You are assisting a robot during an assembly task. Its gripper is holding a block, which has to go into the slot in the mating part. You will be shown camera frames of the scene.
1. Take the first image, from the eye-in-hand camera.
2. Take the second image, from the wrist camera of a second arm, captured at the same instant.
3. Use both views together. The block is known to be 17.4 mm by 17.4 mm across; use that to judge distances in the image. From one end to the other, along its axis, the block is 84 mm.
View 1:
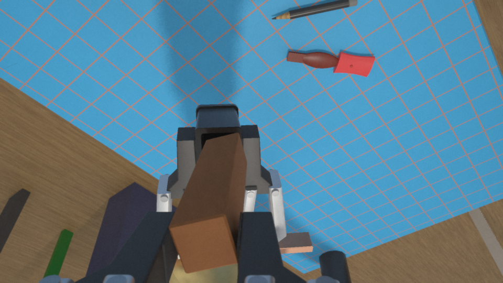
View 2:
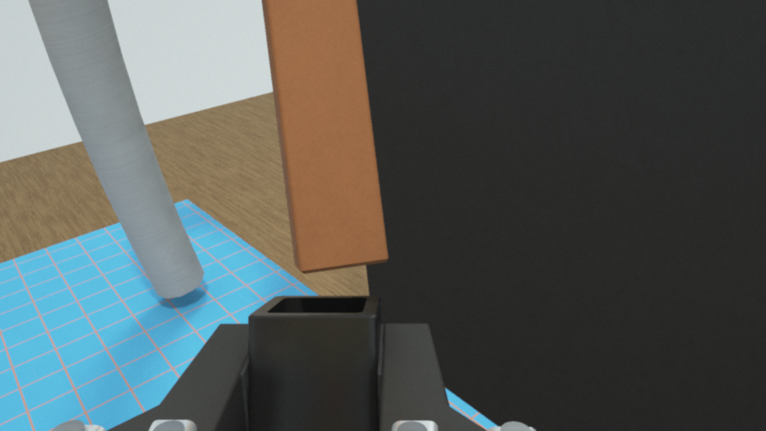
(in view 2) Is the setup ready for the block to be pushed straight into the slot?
Not yet. Tilt the block's rear end 7 degrees right, pivoting on its tip. Twist it 14 degrees clockwise, as seen from its rear end. Move the block 4 mm left and 1 mm toward the camera. Then push it straight in.

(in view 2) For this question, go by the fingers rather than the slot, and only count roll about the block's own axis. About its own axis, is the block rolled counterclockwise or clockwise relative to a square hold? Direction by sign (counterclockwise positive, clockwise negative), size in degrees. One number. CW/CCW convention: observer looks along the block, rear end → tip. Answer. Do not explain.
14

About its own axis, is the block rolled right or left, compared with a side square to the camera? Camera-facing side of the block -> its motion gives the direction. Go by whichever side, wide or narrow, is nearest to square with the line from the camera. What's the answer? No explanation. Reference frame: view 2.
right

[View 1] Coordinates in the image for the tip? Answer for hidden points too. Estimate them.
(226, 151)

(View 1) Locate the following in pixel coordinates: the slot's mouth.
(219, 149)

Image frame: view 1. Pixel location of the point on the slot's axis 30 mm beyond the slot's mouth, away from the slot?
(220, 170)

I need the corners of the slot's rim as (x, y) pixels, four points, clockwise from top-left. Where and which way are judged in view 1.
(200, 133), (235, 132), (236, 164), (202, 166)

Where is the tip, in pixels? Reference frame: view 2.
(339, 265)

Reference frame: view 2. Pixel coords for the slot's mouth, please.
(320, 304)

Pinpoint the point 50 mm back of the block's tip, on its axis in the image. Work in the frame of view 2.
(309, 24)

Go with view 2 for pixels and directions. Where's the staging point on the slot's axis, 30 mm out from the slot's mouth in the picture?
(319, 158)

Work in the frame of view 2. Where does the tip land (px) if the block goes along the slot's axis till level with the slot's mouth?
(339, 303)

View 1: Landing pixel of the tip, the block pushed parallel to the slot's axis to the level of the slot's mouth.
(226, 146)
